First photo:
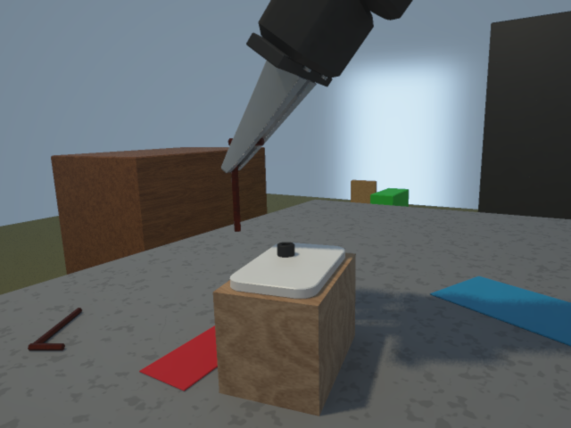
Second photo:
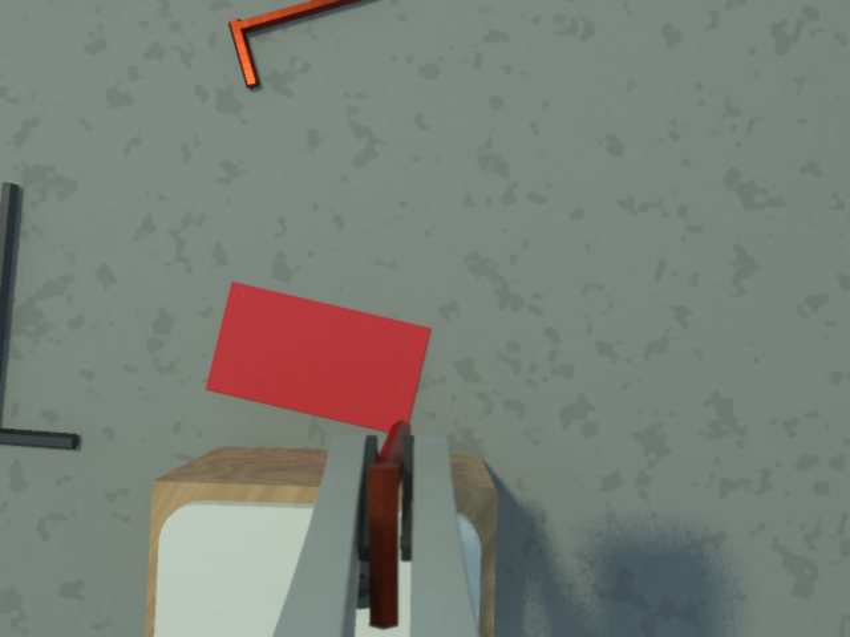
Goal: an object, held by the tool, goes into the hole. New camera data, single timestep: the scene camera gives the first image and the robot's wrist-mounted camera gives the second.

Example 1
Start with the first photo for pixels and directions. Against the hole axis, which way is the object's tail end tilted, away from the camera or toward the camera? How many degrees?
toward, 0.6 degrees
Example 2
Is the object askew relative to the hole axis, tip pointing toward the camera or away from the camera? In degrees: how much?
away, 0.6 degrees
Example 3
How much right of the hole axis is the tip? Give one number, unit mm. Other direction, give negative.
-27.6
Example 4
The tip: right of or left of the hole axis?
left
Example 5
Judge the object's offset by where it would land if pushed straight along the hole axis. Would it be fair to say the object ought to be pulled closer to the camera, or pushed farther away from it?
pulled
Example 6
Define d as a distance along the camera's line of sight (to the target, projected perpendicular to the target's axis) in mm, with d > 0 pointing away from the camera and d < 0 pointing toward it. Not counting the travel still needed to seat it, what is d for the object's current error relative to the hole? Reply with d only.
21.2
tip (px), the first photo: [237, 231]
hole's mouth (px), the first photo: [285, 244]
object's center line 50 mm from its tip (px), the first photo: [233, 147]
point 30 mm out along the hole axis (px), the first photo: [284, 190]
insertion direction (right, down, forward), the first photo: [0.03, 0.98, 0.20]
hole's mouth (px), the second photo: [360, 586]
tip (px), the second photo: [401, 429]
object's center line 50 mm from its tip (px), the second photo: [385, 478]
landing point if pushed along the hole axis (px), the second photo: [402, 427]
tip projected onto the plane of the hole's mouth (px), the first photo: [237, 236]
